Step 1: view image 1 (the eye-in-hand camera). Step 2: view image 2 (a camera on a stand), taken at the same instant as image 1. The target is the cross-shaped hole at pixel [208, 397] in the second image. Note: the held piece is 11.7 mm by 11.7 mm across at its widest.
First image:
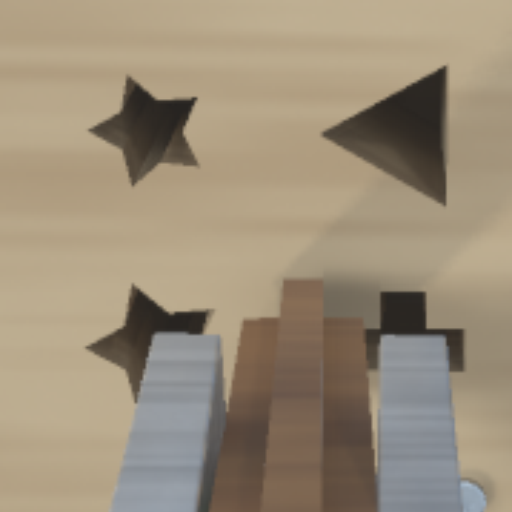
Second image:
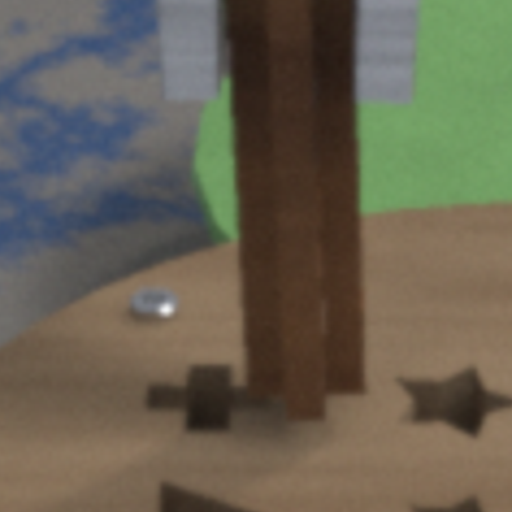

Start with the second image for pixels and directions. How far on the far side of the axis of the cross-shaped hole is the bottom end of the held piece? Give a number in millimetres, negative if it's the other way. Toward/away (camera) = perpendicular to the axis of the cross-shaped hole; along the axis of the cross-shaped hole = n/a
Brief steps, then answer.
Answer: The second image: leading end at (306,388), cross-shaped hole at (208,397)
The first image: leading end at (303,335), cross-shaped hole at (403,350)
Let g be the gap along the axis, d the offset away from the second image's camera, and s the offset to the right in the second image
s ≈ 9.7 mm
In the second image it looks 0.8 mm out along the axis: 0.85 g + 0.53 d - 0.01 s = 0.8
In the first image it looks -1.4 mm out along the axis: 0.35 g + 0.94 d + 0.02 s = -1.4
Solving: g = 2.8 mm, d = -2.7 mm
=> -2.7

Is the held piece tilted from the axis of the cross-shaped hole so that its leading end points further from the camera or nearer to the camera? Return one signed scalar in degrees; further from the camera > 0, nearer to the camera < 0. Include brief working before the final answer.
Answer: Leading end at (306,388)
30 mm back along its center line: (295,136)
If it were straight, that would be at (309,117)
The difference has a component of 16.5 px nearer to the camera
At about 5.1 px/mm, that's 16.5 / 5.1 = 3.2 mm
Its back end leans asin(3.2 / 30) = 6° that way, so its leading end points further from the camera
=> +6

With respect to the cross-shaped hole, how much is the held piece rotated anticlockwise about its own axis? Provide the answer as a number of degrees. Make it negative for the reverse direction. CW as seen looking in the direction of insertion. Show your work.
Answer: Across its leading end, its midline runs from (254,389) to (358,387)
Matched to the cross-shaped hole, that would run from (254,389) to (358,387)
So it's rolled about 0°
=> 0

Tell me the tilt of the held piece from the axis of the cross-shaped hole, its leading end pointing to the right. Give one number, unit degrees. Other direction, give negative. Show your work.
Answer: Leading end at (306,388)
30 mm back along its center line: (295,136)
If it were straight, that would be at (309,117)
The difference has a component of 13.6 px to the left
At about 10.68 px/mm, that's 13.6 / 10.68 = 1.3 mm
Its back end leans asin(1.3 / 30) = 2° that way, so its leading end points to the right
=> +2
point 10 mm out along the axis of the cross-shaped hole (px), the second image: (207,311)
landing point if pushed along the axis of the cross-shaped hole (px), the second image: (306,412)
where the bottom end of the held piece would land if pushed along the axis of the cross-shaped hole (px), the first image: (305,325)
